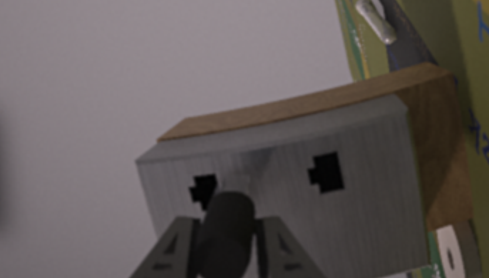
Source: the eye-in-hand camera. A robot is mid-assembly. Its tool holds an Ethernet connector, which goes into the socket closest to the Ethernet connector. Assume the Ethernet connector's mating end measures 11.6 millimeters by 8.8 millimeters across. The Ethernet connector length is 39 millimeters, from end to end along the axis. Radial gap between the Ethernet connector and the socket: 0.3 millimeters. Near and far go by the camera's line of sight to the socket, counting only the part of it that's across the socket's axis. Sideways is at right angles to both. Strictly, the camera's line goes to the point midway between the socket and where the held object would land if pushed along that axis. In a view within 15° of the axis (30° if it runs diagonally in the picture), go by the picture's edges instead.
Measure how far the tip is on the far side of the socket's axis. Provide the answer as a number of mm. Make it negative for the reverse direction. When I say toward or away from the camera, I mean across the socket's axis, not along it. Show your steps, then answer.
Tip at (237, 192), socket at (208, 192)
Gap along the axis ≈ 2.5 mm
Pushed straight in, it lands at (238, 189)
Its miss has a component of 16.7 px toward the camera
Scale that way ≈ 3.0 px/mm
Offset = 16.7 / 3.0 = 5.6 mm
Answer: -5.6
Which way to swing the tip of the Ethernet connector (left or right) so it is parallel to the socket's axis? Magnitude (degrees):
Right, 4°
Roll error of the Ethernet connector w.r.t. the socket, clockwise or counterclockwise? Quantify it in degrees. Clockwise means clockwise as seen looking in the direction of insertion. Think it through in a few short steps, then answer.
Across its tip, its midline runs from (221, 192) to (253, 193)
Matched to the socket, that would run from (222, 195) to (252, 189)
So it's rolled about 13° clockwise
Answer: Clockwise, 13°
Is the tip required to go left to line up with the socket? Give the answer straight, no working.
Yes
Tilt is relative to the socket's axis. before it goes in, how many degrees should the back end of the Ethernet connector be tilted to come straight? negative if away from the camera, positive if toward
-3°
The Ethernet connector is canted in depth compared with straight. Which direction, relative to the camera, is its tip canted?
Away from the camera
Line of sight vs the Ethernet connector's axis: 23°
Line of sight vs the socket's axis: 28°
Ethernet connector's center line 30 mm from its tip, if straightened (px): (212, 243)
